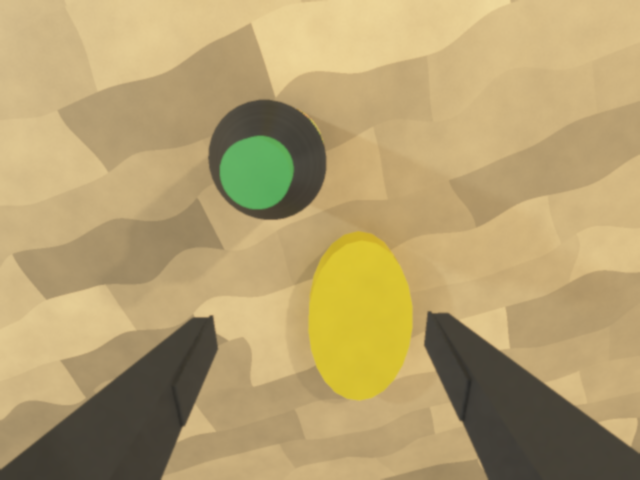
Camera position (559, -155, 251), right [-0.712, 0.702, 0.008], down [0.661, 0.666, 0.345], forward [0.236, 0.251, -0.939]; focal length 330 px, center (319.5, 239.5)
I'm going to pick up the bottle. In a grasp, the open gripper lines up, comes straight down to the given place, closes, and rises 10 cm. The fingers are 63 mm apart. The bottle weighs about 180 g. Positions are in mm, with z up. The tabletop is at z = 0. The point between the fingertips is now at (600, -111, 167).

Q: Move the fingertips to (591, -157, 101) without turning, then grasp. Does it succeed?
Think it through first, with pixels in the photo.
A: Open fingertips: (190, 169) and (331, 167)
Their height above the table: 101 mm
Way in: clear.
The fingers overlap it by 18 mm from their tips.
Width at the pads: 27 mm
Once gripped, the pads press on it head-on.
Weight: about 180 g
Center of mass: (275, 156), 0 mm horizontally from the middle of where it's gripped
The pads can hold that.
Answer: Yes

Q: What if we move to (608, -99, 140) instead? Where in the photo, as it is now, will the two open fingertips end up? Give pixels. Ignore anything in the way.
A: (245, 321) and (406, 318)

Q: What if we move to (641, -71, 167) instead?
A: (230, 466) and (405, 463)

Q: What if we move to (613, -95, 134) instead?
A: (250, 326) and (400, 323)

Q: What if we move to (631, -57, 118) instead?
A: (288, 374) and (414, 372)
